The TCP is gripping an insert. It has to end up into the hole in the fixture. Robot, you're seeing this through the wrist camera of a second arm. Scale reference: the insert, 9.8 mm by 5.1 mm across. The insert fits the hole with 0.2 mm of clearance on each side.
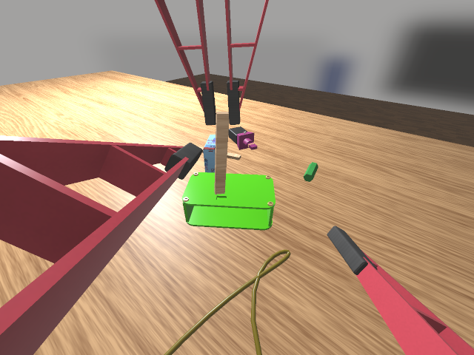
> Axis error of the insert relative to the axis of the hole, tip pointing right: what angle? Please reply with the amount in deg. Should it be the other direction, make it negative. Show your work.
Tip at (219, 192)
50 mm back along its center line: (221, 147)
If it were straight, that would be at (217, 147)
The difference has a component of 4.0 px right
At about 1.17 px/mm, that's 4.0 / 1.17 = 3.4 mm
Its top leans asin(3.4 / 50) = 4° that way, so its tip points left
Final answer: -4
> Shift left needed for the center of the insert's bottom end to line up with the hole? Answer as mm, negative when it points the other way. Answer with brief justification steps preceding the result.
Tip at (219, 192), hole at (221, 197)
Gap along the axis ≈ 11.2 mm
Pushed straight in, it lands at (220, 200)
Its miss has a component of 1.7 px left
Scale that way ≈ 0.97 px/mm
Offset = 1.7 / 0.97 = 1.8 mm
Final answer: -1.8
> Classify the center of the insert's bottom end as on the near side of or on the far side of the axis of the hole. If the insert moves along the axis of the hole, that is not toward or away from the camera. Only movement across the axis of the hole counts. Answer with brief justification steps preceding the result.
Tip at (219, 192), hole at (221, 197)
Gap along the axis ≈ 11.2 mm
Pushed straight in, it lands at (220, 200)
Its miss has a component of 2.9 px to the near side
Scale that way ≈ 0.64 px/mm
Offset = 2.9 / 0.64 = 4.5 mm
Final answer: near side
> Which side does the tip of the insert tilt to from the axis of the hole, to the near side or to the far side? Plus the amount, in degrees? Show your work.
If it were straight, the insert would be seen about 51° from end-on
It's seen about 50° from end-on
Its top leans 51 - 50 = 1° to the near side, so its tip points to the far side
Final answer: far side, 1 deg
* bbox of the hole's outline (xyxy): [216, 195, 226, 199]
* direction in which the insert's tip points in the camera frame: [-0.07, 0.81, 0.58]
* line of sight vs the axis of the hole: 49 deg
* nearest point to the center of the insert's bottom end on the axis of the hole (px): (221, 189)
